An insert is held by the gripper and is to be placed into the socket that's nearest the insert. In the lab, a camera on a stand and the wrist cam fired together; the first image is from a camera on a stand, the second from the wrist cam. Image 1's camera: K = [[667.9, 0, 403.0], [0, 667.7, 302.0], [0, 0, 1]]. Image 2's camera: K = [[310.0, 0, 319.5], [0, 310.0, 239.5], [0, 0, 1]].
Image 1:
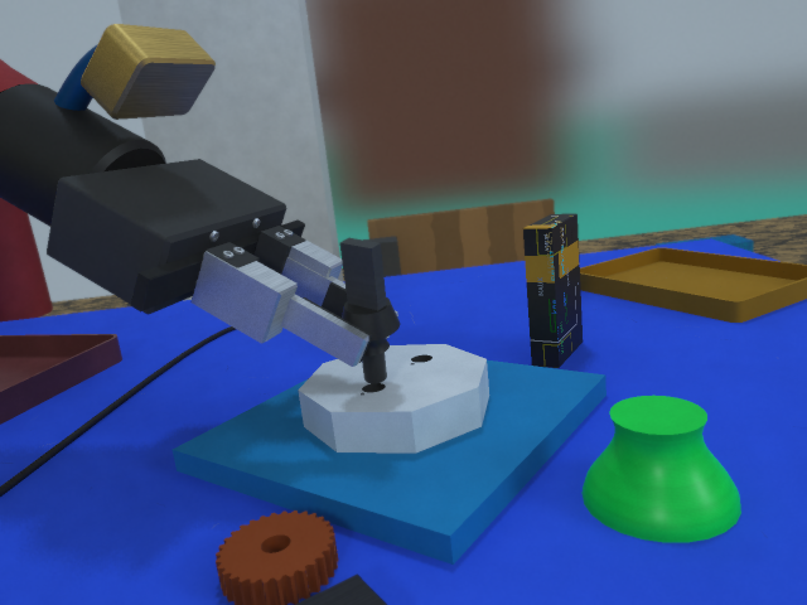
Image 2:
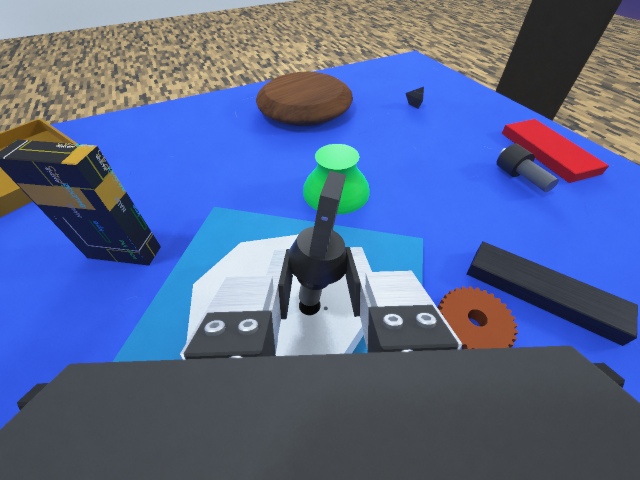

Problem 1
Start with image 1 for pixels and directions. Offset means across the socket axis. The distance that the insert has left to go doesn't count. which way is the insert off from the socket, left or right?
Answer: right

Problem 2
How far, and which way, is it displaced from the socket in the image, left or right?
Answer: 1.5 mm right

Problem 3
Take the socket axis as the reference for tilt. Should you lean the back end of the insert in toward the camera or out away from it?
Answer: away

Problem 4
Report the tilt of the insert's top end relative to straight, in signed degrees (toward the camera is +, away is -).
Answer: +11.3°
